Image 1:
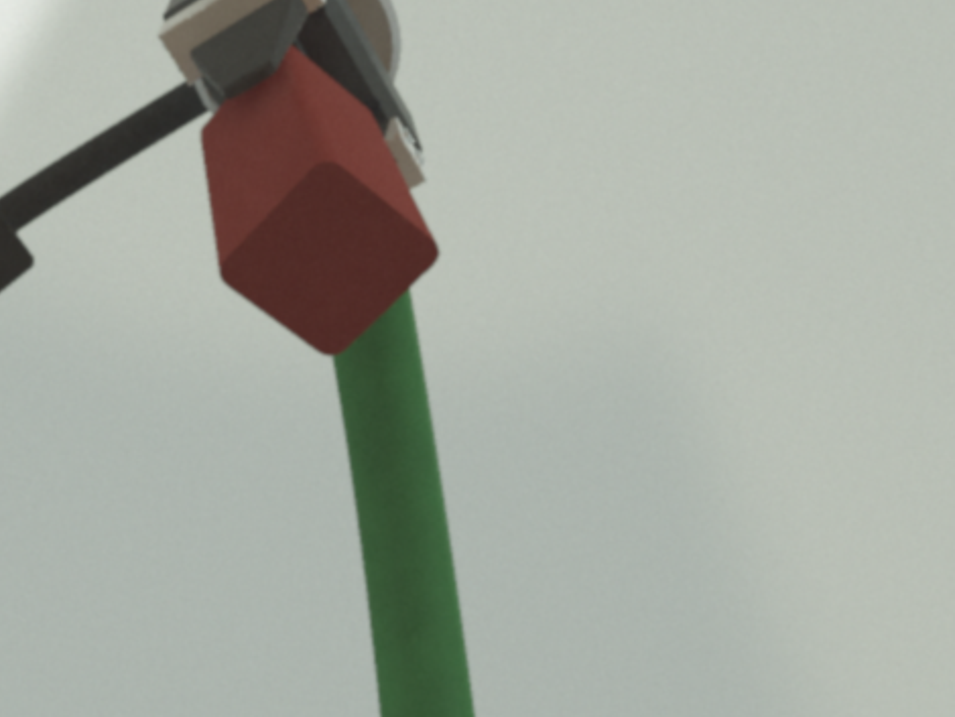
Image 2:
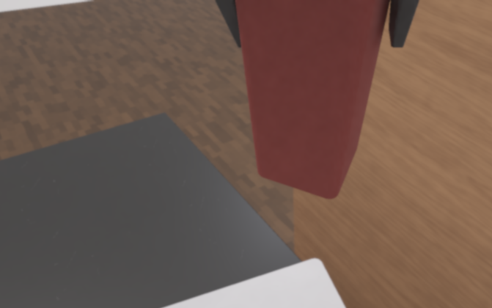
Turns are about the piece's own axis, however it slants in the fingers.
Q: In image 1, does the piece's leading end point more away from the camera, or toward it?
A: toward
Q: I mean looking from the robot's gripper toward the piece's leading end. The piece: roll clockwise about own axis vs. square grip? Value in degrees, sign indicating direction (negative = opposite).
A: 18
